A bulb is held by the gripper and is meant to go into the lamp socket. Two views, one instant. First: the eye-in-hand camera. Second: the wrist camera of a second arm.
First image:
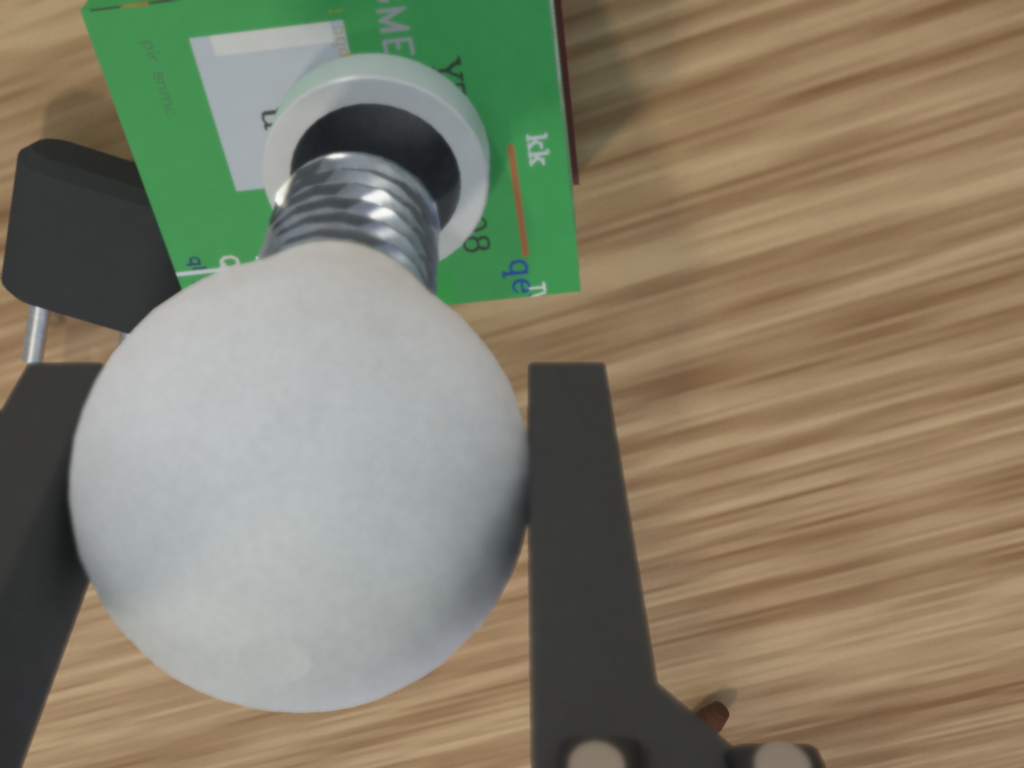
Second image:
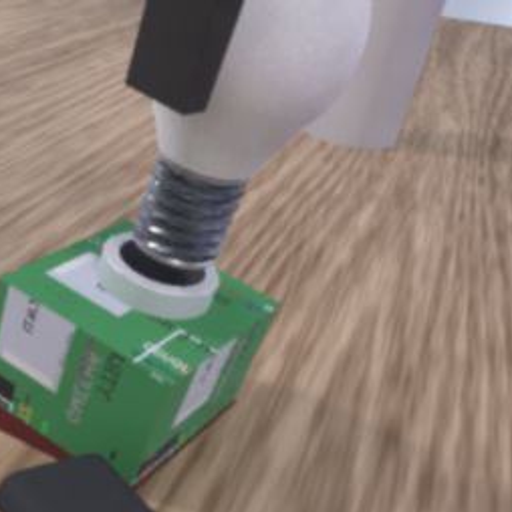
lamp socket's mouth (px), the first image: (375, 182)
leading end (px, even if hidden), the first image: (357, 223)
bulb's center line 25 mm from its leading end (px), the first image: (339, 318)
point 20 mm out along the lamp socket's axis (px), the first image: (363, 252)
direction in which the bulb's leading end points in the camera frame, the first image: [0.00, -0.63, 0.78]
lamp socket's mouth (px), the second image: (162, 261)
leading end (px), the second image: (173, 247)
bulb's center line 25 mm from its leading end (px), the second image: (205, 161)
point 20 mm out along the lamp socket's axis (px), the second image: (185, 197)
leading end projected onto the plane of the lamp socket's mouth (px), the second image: (165, 269)
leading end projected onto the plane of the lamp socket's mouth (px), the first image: (362, 200)

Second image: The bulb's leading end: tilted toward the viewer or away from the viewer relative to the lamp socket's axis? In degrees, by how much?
0 degrees

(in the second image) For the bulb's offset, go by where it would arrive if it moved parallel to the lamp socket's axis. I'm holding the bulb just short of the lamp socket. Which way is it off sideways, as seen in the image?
Right.

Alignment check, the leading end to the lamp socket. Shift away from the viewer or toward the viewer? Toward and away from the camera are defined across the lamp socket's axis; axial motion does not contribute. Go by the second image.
away

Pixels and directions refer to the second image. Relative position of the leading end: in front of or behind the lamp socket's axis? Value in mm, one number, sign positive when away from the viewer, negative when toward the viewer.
-3.7

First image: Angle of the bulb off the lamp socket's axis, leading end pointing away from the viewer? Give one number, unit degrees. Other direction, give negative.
1
